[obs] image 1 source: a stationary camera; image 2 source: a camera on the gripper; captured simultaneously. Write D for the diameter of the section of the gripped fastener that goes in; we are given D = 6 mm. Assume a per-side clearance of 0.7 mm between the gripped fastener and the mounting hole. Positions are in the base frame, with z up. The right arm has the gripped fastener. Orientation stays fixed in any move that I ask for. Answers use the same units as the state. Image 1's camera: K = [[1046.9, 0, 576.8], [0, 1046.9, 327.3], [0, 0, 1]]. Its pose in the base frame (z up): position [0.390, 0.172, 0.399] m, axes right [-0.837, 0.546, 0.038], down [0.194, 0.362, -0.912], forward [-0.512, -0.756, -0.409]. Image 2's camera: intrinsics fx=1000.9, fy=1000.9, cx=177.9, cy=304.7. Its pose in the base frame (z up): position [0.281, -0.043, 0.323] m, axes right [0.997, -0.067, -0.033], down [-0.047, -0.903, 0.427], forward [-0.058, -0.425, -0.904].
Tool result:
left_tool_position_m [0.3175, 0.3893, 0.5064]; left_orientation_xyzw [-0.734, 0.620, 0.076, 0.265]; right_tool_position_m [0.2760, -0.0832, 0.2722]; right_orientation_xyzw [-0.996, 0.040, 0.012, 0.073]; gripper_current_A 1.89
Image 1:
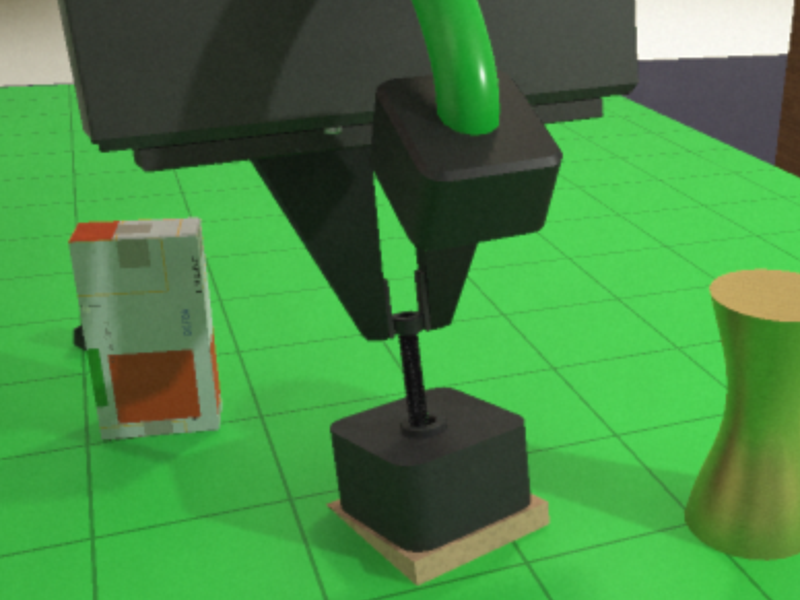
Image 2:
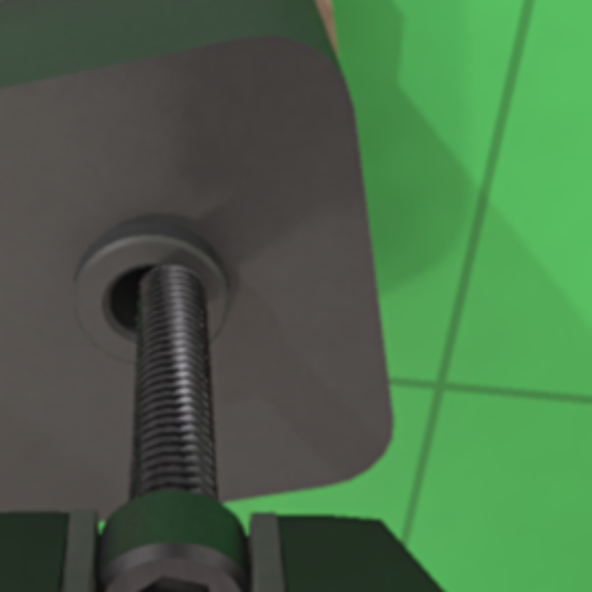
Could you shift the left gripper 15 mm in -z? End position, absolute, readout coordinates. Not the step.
[0.3175, 0.3893, 0.4914]
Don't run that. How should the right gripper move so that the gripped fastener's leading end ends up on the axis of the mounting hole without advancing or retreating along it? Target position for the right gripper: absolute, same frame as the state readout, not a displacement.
[0.2739, -0.0847, 0.2720]
